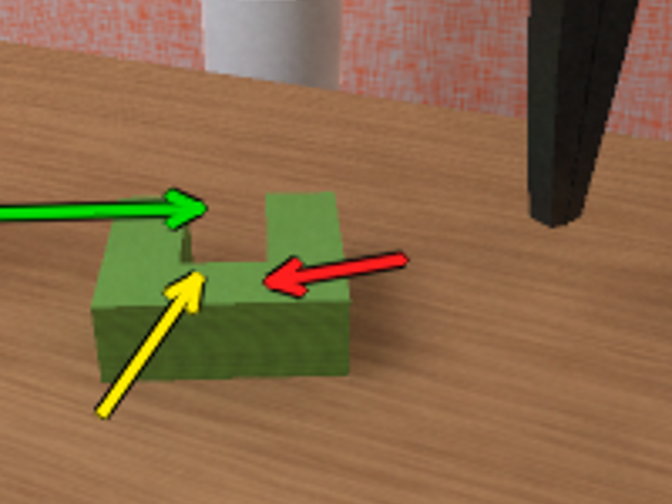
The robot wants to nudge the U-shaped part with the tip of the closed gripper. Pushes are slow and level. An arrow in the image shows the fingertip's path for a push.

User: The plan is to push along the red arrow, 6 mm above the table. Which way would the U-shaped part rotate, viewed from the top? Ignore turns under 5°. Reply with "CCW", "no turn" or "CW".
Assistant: CCW
